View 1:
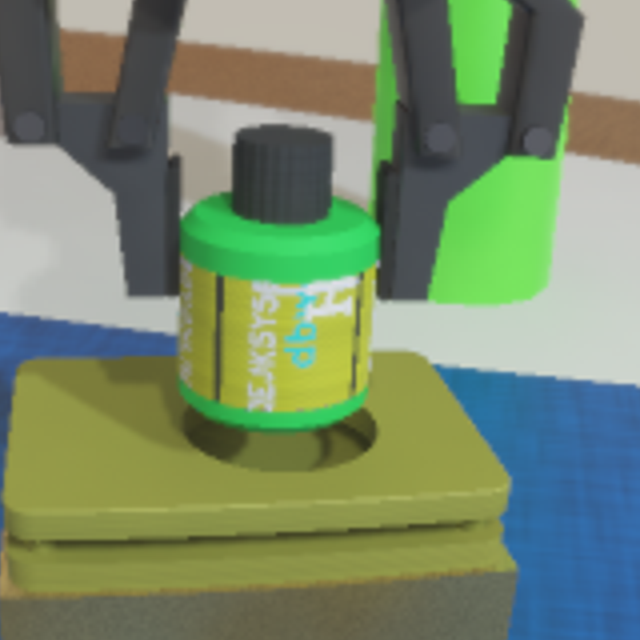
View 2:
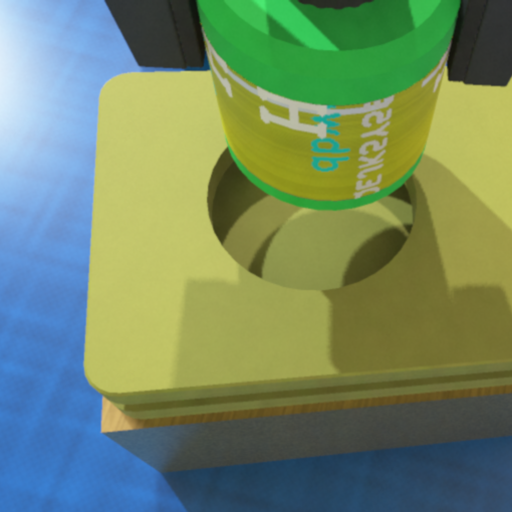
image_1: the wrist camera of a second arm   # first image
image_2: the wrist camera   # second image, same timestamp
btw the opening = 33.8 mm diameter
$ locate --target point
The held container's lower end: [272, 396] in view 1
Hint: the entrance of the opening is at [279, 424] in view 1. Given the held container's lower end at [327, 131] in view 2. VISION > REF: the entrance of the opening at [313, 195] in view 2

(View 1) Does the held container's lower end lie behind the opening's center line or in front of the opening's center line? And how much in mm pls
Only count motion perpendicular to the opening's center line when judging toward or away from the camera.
In front, 6.6 mm
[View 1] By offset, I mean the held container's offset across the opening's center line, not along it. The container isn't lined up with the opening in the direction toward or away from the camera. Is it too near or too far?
Too near
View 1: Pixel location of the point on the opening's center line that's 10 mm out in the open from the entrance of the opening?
[282, 371]
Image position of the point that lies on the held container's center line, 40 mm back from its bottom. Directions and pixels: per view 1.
[283, 156]
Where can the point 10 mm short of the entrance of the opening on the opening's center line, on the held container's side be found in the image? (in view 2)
[313, 159]
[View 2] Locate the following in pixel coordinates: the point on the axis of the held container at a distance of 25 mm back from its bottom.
[329, 3]
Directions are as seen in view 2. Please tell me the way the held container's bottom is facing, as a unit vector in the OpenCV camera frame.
[-0.11, 0.39, 0.91]
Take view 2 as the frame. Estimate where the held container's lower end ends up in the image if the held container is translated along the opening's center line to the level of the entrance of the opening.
[326, 162]
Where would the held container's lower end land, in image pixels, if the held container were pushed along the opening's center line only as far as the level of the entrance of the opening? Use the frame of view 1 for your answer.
[270, 441]
